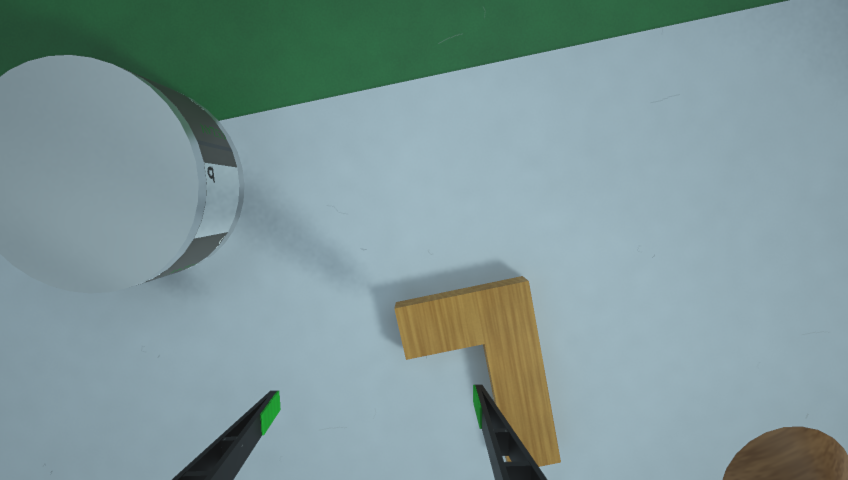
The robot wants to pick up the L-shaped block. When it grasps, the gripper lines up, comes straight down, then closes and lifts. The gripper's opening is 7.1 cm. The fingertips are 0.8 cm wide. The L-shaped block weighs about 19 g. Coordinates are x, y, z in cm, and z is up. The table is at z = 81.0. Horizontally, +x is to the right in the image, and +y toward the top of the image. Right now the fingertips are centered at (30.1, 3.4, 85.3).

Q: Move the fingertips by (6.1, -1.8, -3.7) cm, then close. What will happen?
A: It's held firmly, and lifts cleanly.

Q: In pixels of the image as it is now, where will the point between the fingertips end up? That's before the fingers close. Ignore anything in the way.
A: (515, 388)
